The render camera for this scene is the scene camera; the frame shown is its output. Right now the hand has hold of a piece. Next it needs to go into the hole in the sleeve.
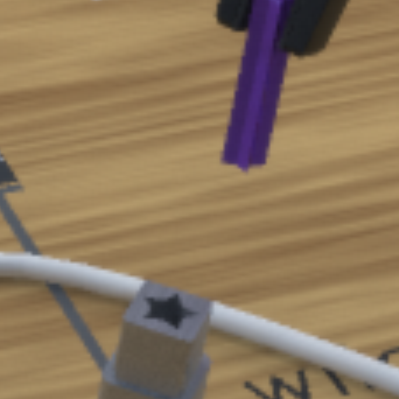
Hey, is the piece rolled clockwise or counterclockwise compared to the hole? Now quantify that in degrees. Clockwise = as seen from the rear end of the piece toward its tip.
Hard to tell from this view: probably between 16 degrees clockwise and 13 degrees counterclockwise. A closer look or another angle would help.

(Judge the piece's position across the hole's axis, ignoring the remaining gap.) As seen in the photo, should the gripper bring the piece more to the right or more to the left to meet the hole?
It should bring it more to the left.

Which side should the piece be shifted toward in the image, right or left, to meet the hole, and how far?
Left, 8 mm

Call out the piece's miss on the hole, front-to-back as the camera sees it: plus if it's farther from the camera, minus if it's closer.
+42 mm

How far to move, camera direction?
42 mm toward the camera.

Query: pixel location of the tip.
[241, 160]

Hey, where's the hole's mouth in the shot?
[168, 310]

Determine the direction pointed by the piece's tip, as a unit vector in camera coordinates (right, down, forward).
[-0.15, 0.85, 0.51]

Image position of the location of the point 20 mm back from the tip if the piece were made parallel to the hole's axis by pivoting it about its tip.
[258, 80]

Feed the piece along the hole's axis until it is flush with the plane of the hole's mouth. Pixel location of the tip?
[232, 204]
